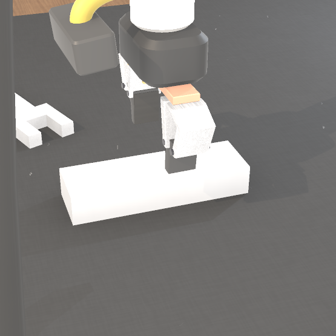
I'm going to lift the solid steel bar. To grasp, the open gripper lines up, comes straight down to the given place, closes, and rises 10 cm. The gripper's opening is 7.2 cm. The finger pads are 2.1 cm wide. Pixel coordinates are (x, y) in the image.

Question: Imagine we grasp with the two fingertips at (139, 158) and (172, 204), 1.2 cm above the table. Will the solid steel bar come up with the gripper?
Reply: Yes
